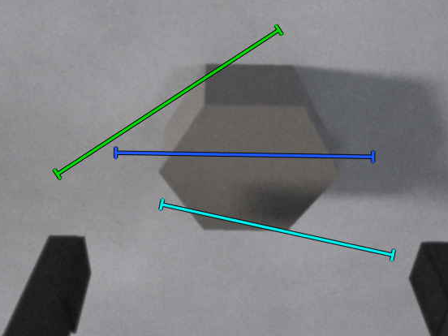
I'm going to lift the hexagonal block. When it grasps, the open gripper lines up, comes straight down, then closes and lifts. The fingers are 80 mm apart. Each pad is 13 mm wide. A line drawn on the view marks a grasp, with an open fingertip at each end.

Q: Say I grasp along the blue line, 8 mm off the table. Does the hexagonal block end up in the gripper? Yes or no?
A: Yes
